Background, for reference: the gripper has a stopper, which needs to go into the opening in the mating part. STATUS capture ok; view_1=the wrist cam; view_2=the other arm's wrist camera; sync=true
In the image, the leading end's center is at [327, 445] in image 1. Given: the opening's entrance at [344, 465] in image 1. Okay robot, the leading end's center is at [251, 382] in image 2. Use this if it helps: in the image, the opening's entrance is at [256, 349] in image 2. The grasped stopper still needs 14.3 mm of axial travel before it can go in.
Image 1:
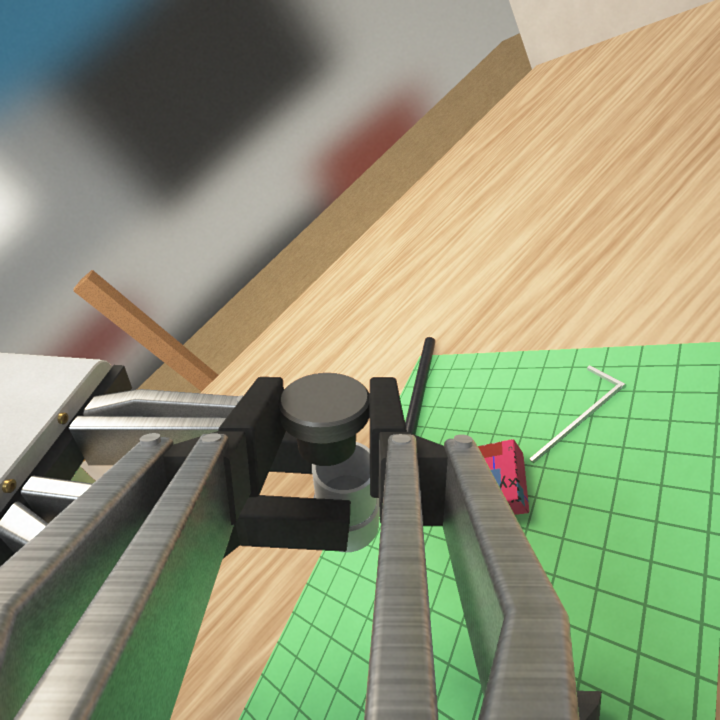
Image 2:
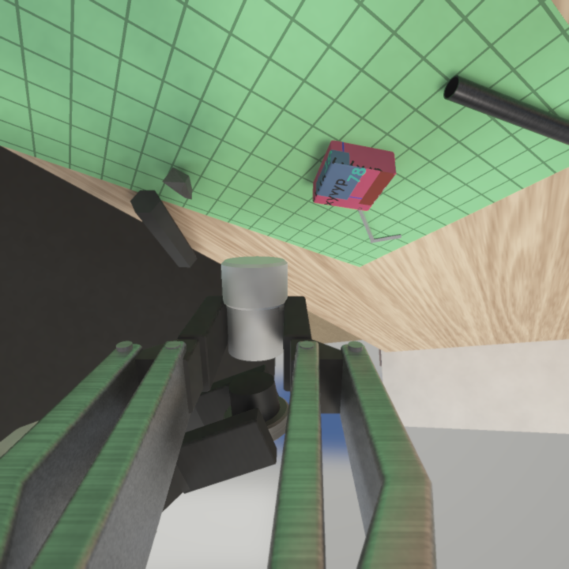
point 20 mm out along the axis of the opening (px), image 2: [257, 387]
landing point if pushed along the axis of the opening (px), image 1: [329, 469]

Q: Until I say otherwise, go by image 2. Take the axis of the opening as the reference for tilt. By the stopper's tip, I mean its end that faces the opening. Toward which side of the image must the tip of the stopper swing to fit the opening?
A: Right
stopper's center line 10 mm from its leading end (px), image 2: [254, 401]
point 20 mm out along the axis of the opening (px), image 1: [343, 431]
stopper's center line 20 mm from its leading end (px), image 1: [324, 402]
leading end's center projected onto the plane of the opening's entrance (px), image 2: [250, 354]

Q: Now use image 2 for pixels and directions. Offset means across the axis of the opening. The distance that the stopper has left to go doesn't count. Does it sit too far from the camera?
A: No.

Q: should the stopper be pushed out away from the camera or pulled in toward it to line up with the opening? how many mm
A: pushed out away from the camera, 6 mm
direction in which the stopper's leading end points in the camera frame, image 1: [0.00, 0.85, 0.53]
